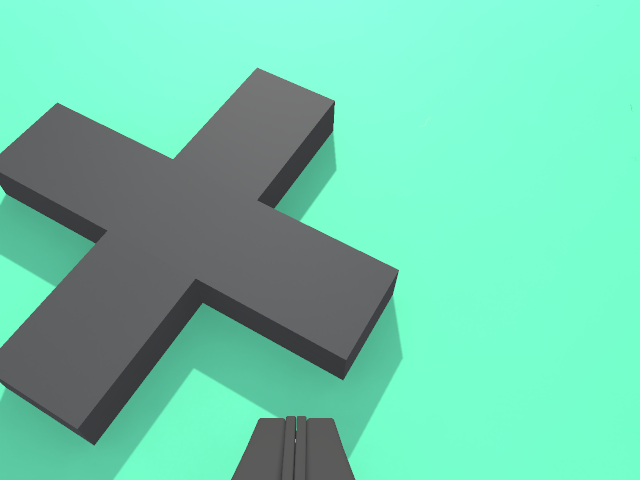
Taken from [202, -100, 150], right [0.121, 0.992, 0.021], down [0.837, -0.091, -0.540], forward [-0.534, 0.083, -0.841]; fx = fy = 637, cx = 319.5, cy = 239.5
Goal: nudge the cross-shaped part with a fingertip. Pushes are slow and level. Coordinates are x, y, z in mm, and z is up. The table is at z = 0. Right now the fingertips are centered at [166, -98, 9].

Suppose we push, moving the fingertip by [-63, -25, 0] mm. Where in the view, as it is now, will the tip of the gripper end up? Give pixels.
[178, 222]

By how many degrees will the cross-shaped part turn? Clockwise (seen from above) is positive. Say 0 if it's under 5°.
0
